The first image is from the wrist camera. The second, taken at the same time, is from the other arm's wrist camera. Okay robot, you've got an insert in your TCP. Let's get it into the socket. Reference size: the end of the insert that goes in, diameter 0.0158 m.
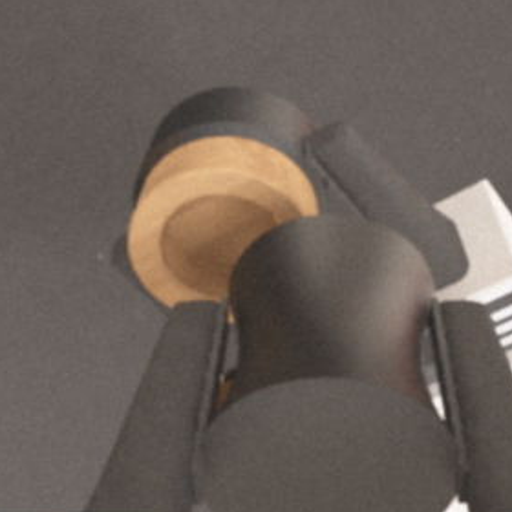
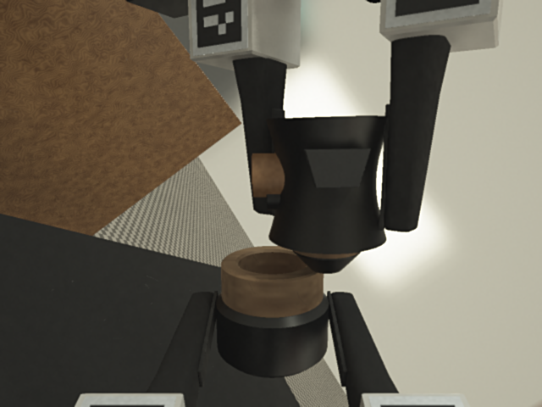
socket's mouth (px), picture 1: (222, 250)
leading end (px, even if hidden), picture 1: (331, 260)
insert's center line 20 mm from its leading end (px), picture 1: (330, 371)
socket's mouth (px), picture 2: (272, 260)
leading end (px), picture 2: (326, 267)
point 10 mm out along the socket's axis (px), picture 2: (272, 222)
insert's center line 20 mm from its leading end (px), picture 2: (326, 181)
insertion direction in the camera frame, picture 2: [0.00, 0.98, 0.18]
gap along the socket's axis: 1.2 mm
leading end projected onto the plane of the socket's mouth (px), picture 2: (326, 272)
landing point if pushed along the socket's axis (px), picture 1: (331, 255)
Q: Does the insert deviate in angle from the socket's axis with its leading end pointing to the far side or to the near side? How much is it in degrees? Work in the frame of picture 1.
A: 1° to the near side
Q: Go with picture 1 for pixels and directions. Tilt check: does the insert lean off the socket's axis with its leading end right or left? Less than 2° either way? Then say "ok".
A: ok
